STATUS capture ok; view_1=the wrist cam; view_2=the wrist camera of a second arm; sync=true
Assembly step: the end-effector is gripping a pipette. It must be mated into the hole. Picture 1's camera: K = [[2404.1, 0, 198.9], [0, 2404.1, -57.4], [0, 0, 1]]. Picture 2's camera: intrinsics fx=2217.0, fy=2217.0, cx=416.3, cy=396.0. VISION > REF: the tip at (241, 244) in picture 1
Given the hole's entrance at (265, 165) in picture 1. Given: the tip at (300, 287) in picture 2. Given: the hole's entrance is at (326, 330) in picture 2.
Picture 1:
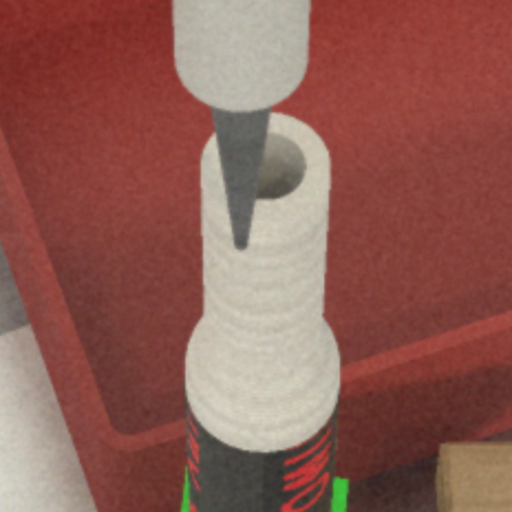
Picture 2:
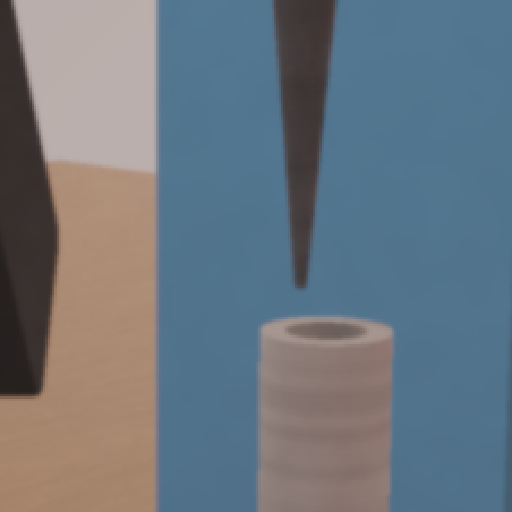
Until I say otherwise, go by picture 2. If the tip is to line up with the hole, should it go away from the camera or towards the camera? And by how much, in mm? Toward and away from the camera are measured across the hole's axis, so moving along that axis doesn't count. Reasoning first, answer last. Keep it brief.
Picture 2: tip at (300, 287), hole at (326, 330)
Picture 1: tip at (241, 244), hole at (265, 165)
Let g be the gap along the axis, d the offset away from picture 2's camera, and s the offset to the right in picture 2
s ≈ -2.4 mm
In picture 2 it looks 3.9 mm out along the axis: 0.98 g + 0.21 d = 3.9
In picture 1 it looks -6.9 mm out along the axis: 0.55 g - 0.75 d + 0.37 s = -6.9
Solving: g = 2.0 mm, d = 9.4 mm
Answer: 9.4 mm towards
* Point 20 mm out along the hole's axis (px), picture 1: (267, 34)
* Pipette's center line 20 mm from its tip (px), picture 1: (241, 114)
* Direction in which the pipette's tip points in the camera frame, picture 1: [0.01, 0.62, 0.78]
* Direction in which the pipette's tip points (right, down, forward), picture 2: [-0.03, 0.97, 0.24]
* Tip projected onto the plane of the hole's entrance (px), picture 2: (300, 308)
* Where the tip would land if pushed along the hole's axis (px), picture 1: (241, 256)
